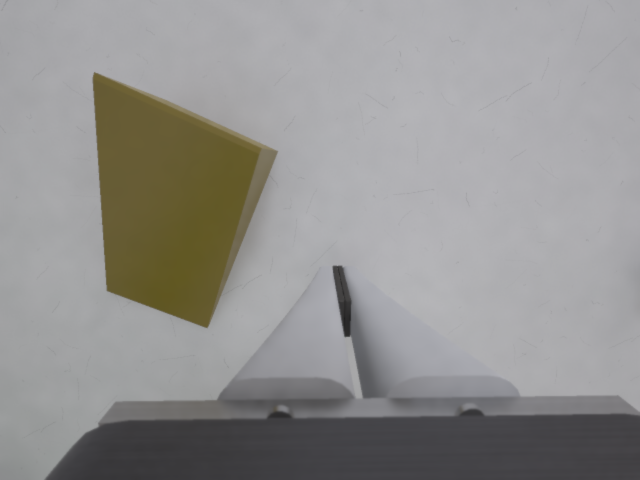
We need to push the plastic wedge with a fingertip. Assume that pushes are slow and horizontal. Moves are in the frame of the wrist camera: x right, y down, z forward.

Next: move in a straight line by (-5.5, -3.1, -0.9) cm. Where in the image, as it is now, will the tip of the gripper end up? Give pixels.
(216, 212)

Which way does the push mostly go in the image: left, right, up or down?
left

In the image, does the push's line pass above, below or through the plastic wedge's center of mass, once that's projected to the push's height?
Through it

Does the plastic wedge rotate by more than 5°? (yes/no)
no
